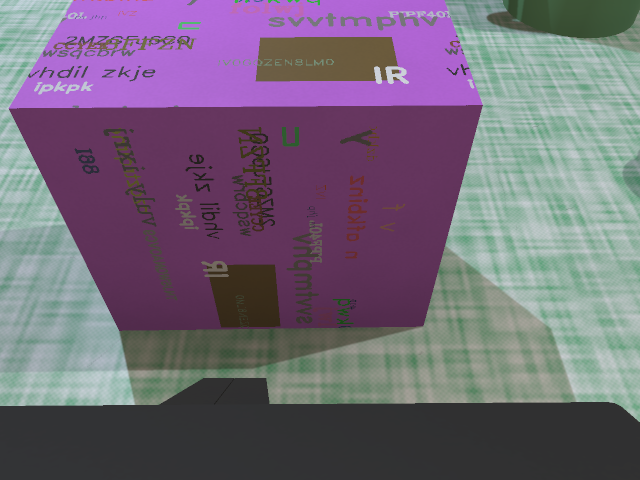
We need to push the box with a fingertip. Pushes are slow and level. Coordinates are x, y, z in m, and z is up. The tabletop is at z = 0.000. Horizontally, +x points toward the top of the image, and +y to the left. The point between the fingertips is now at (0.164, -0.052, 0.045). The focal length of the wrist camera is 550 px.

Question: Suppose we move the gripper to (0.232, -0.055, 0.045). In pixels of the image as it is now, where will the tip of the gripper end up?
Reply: (269, 181)

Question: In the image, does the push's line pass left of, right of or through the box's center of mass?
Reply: Through it

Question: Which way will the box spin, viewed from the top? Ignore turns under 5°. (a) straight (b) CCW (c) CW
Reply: a
